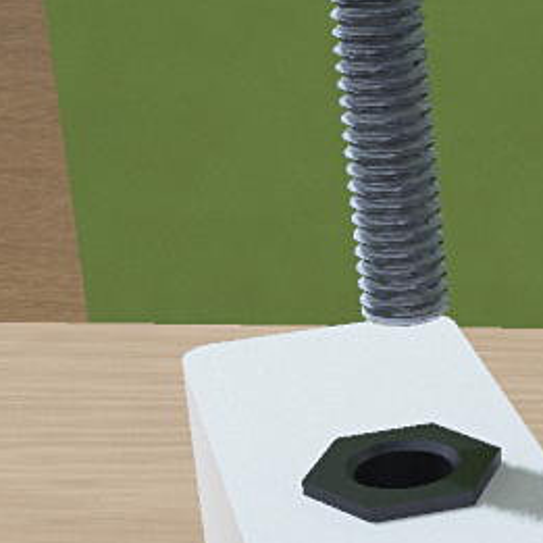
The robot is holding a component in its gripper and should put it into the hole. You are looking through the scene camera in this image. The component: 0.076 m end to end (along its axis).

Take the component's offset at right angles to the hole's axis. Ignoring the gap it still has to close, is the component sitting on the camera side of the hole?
No

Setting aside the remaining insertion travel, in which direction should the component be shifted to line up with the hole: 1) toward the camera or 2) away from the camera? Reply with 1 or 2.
1

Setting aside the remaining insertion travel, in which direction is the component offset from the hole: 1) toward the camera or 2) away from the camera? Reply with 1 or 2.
2

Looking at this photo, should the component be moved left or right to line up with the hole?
It should be moved left.

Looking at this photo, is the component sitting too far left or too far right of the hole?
It's sitting too far right.
